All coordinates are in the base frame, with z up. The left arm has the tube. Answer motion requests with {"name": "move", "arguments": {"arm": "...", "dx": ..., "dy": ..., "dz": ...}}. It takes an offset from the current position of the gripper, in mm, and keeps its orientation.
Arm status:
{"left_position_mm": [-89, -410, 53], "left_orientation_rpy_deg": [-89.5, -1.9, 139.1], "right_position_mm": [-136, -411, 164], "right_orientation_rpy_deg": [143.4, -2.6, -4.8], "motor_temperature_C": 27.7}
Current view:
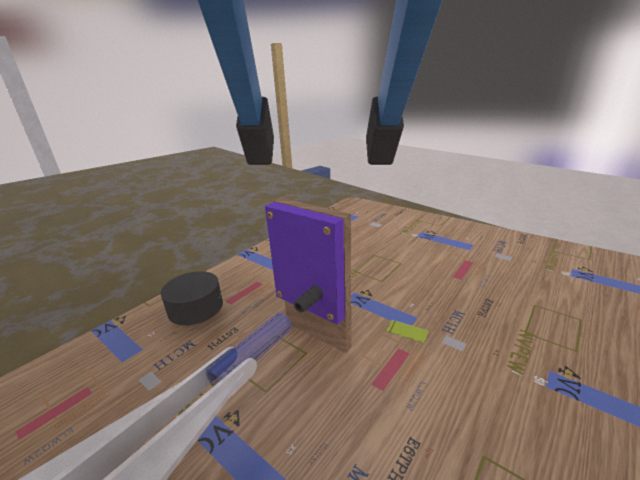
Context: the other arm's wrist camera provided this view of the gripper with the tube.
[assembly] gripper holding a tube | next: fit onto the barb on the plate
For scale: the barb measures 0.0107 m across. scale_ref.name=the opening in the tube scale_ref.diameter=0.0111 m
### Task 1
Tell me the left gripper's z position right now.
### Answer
53
